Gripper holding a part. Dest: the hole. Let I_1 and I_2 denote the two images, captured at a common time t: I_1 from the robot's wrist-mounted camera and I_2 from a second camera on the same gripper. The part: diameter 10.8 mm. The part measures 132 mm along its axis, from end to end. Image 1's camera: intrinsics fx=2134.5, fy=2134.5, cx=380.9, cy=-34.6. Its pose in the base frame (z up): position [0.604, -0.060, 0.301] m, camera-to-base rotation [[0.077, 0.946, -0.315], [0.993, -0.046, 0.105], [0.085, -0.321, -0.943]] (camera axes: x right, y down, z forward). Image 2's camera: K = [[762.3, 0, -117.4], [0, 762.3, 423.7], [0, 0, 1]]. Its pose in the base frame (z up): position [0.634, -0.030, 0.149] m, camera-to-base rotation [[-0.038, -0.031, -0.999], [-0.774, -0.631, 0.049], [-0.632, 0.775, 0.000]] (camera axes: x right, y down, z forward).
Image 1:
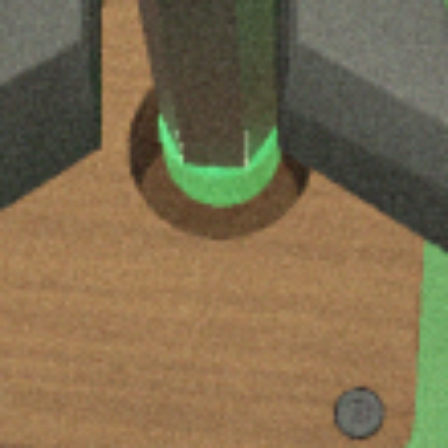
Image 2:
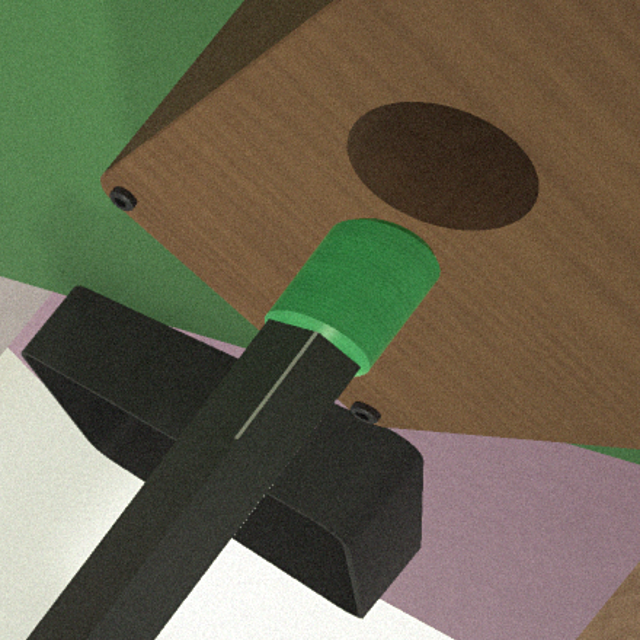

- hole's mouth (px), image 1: (221, 147)
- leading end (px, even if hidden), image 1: (222, 152)
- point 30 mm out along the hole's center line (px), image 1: (226, 63)
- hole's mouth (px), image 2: (435, 169)
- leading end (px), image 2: (388, 246)
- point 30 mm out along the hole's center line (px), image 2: (254, 392)
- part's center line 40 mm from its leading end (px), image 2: (147, 564)
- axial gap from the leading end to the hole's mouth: 11 mm
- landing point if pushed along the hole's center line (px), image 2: (459, 159)
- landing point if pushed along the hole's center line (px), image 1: (221, 179)
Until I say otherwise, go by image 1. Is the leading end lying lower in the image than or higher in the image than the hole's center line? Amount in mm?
lower, 3 mm
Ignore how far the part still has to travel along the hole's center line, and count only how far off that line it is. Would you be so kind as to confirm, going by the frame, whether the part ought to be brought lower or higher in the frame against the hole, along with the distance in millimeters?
Higher, 3 mm
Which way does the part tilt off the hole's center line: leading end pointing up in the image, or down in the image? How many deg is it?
0 degrees
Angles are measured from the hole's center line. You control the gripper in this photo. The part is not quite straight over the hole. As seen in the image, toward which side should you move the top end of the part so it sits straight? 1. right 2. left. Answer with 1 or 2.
1
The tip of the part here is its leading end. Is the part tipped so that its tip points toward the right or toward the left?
Its tip points toward the right.
